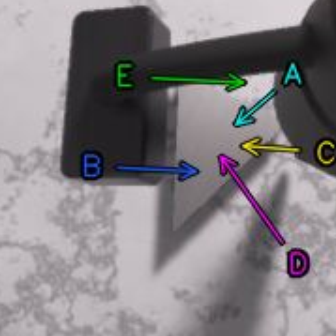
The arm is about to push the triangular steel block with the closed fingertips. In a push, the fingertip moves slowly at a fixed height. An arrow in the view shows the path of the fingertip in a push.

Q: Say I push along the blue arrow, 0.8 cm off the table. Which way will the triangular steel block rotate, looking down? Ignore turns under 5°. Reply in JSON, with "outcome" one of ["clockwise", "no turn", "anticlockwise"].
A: {"outcome": "anticlockwise"}
